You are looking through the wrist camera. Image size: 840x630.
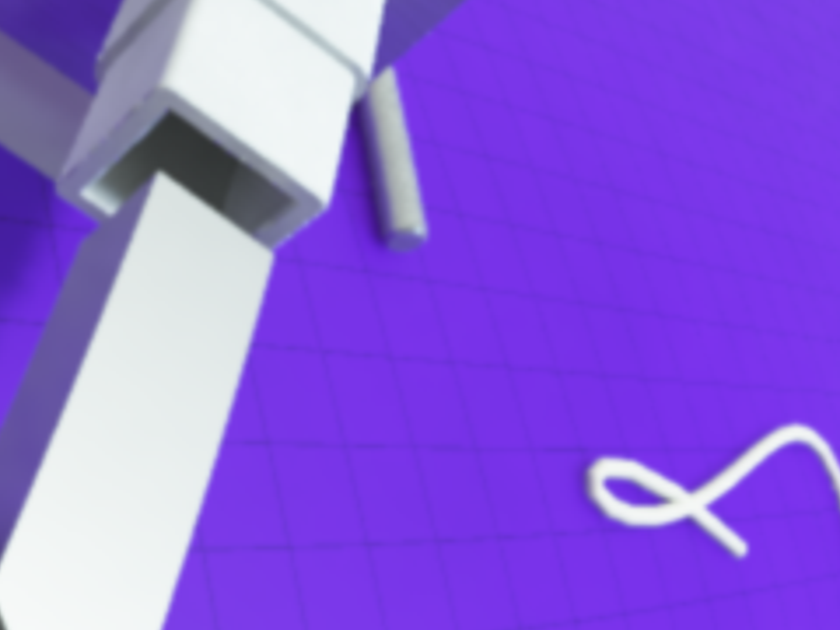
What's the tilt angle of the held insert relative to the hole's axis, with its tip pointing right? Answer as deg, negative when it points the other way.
0

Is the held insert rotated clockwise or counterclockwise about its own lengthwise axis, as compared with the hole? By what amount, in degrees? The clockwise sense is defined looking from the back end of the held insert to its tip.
0°

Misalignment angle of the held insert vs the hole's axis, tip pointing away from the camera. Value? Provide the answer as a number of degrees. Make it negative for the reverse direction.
0
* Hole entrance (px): [187, 197]
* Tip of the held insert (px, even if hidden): [177, 242]
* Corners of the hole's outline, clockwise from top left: [84, 193], [169, 111], [294, 202], [202, 275]
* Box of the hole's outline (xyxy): [84, 111, 294, 275]
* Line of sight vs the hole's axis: 45°

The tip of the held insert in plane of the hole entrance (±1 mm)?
No
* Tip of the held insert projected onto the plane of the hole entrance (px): [191, 198]
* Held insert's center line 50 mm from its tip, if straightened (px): [52, 586]
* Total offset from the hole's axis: 0.6 mm
